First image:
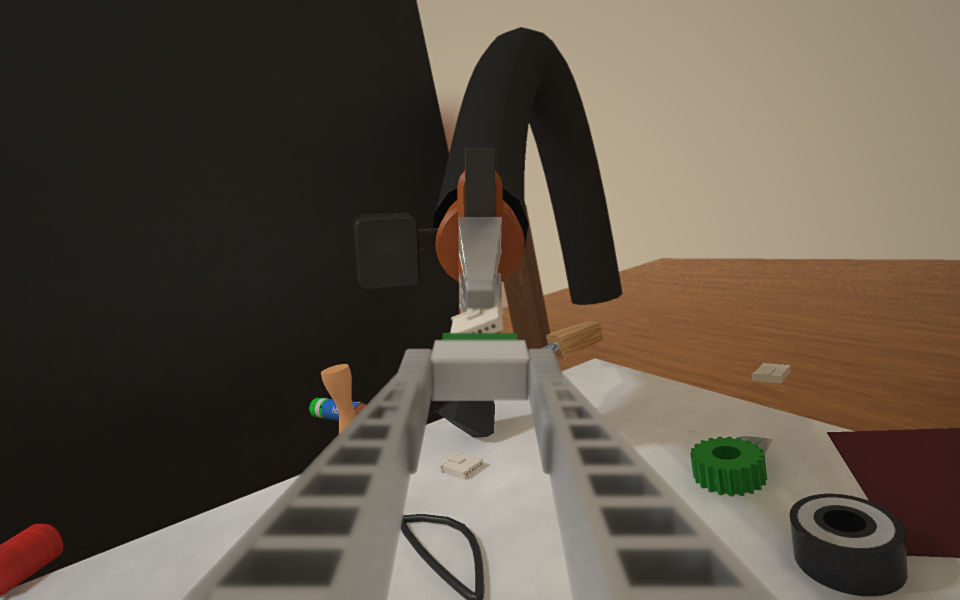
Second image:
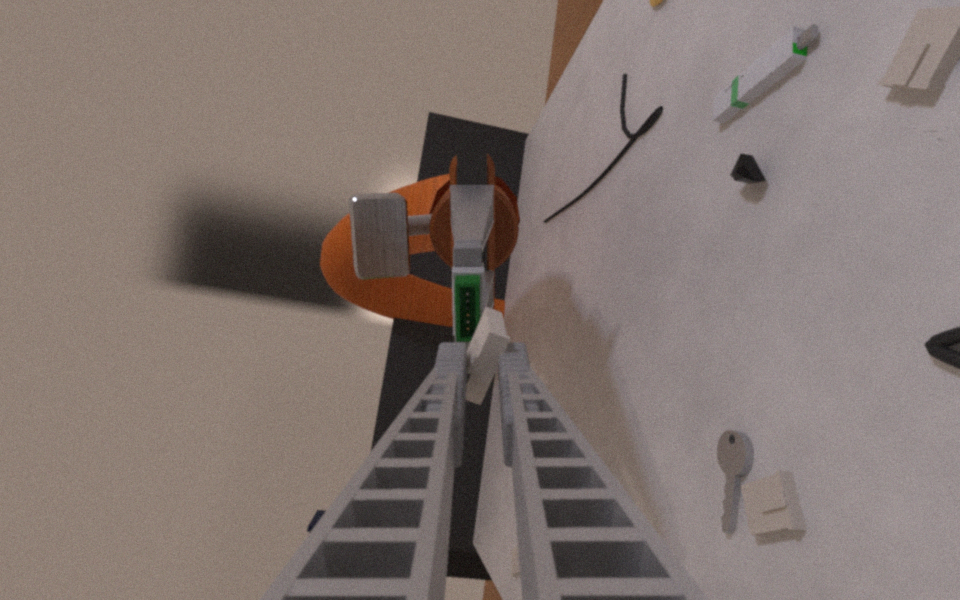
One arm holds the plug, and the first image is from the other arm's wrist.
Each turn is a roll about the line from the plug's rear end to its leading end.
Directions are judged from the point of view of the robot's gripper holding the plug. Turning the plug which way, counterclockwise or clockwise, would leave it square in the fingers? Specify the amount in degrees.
counterclockwise, 22°
